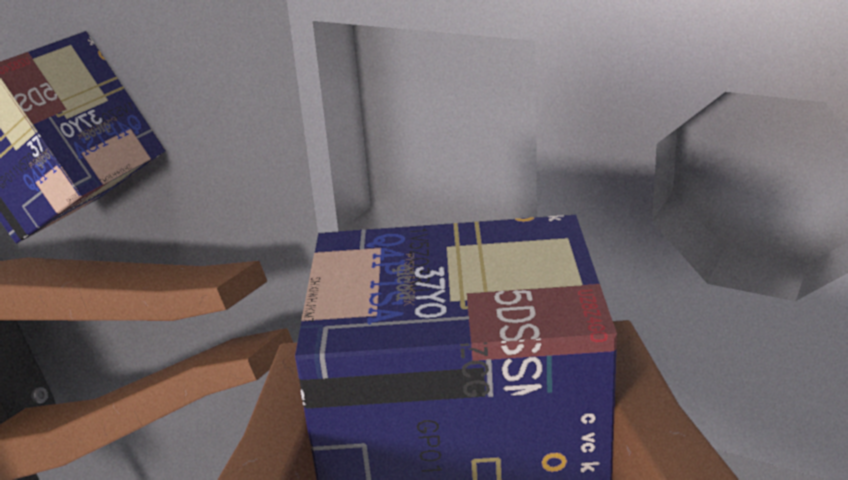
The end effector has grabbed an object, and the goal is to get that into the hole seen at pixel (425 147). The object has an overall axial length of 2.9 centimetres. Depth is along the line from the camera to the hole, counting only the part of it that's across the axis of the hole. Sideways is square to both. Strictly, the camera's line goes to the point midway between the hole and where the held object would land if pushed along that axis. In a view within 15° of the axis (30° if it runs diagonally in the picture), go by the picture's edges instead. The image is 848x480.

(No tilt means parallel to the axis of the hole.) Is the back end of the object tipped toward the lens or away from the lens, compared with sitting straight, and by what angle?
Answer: Toward the lens, 21°

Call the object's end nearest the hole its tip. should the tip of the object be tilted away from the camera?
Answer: no

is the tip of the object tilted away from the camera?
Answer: yes

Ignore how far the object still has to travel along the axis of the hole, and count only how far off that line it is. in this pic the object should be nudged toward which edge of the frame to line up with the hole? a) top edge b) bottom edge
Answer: a

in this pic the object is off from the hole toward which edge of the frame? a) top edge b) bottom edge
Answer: b

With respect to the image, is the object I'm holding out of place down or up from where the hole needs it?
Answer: down

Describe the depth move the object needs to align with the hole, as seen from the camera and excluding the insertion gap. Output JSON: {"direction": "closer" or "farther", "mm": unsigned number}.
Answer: {"direction": "farther", "mm": 7}

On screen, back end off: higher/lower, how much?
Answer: Lower, 21°

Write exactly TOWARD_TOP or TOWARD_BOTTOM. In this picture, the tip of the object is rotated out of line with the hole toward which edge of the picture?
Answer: TOWARD_TOP

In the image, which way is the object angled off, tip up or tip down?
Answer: Tip up
